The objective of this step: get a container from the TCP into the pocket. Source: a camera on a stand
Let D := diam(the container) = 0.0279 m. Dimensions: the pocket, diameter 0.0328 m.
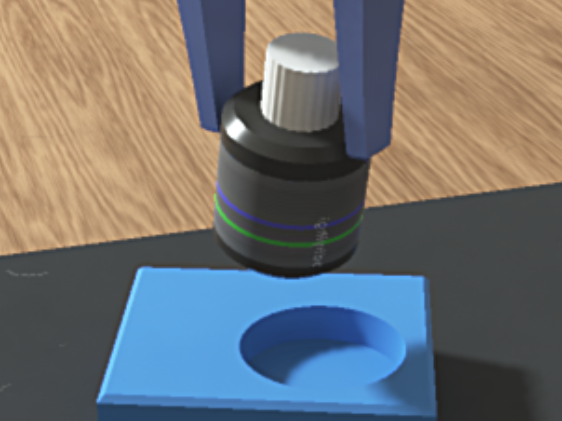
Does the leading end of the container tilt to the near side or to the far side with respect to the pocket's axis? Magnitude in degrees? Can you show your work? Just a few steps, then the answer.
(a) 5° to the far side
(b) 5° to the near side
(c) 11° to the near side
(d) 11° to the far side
If it were straight, the container would be seen about 64° from end-on
It's seen about 53° from end-on
Its top leans 64 - 53 = 11° to the near side, so its leading end points to the far side
Answer: d
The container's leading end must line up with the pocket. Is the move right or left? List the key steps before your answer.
Leading end at (285, 240), pocket at (322, 345)
Gap along the axis ≈ 22.1 mm
Pushed straight in, it lands at (284, 340)
Its miss has a component of 38.1 px left
Scale that way ≈ 5.07 px/mm
Offset = 38.1 / 5.07 = 7.5 mm
Answer: Right
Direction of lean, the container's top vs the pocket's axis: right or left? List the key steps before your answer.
Leading end at (285, 240)
30 mm back along its center line: (300, 106)
If it were straight, that would be at (286, 92)
The difference has a component of 14.7 px right
At about 5.55 px/mm, that's 14.7 / 5.55 = 2.6 mm
Its top leans asin(2.6 / 30) = 5° that way, so its leading end points left
Answer: Right
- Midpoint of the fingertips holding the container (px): (293, 139)
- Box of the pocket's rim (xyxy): [239, 305, 405, 390]
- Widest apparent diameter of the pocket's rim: 166 px
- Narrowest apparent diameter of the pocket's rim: 84 px
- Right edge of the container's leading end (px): (346, 245)
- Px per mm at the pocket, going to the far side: 2.6
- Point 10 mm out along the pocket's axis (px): (323, 301)
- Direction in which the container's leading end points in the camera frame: [-0.07, 0.79, 0.61]
